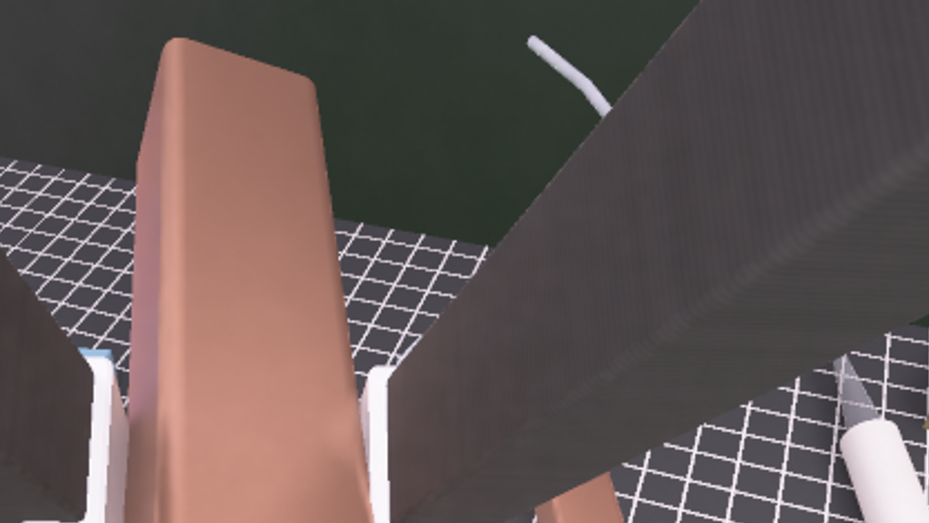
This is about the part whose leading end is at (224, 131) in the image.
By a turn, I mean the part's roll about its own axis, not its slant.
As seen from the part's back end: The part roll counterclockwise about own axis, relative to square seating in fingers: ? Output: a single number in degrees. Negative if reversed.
-16

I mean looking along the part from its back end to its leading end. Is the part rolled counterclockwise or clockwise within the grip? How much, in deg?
16° clockwise

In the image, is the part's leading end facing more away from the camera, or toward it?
away

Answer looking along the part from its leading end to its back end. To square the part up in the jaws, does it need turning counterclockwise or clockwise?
clockwise

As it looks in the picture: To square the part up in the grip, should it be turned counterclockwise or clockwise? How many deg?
16° counterclockwise
